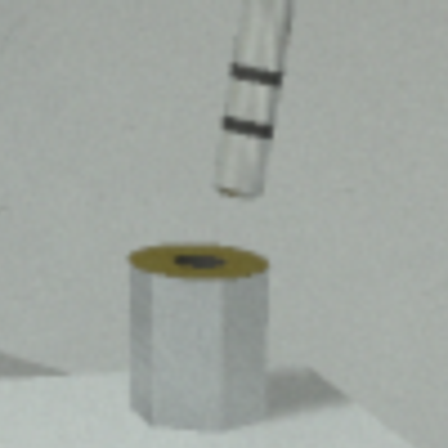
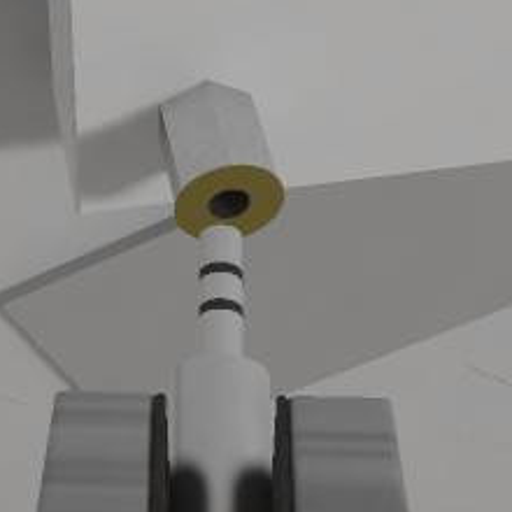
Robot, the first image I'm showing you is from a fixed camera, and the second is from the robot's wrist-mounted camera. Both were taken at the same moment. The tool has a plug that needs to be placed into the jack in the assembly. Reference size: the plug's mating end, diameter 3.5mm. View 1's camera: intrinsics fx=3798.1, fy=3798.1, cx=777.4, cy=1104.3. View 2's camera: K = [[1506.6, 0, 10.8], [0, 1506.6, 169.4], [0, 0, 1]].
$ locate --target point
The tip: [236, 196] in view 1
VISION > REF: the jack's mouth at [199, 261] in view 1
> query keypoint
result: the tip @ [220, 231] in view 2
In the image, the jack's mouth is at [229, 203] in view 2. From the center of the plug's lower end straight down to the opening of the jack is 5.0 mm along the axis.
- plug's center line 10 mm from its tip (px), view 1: [260, 47]
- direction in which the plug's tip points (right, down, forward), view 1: [-0.20, 0.94, 0.26]
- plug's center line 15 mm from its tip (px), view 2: [220, 389]
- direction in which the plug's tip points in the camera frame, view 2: [0.09, -0.79, 0.60]
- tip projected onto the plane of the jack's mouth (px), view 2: [209, 188]
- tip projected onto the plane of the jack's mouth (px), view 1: [235, 269]
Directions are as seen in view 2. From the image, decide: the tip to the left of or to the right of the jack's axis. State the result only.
left
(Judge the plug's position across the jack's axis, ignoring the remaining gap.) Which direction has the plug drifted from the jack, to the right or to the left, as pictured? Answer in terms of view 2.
It has drifted to the left.
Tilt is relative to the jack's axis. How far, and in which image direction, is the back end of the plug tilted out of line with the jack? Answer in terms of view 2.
13° to the left
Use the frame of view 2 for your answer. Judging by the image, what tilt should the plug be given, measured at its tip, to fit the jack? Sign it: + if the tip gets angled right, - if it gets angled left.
-13°
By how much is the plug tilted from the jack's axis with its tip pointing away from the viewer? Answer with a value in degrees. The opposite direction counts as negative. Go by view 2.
-3
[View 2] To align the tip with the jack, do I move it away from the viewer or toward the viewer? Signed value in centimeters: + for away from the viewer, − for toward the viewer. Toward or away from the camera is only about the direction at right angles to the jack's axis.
+0.26
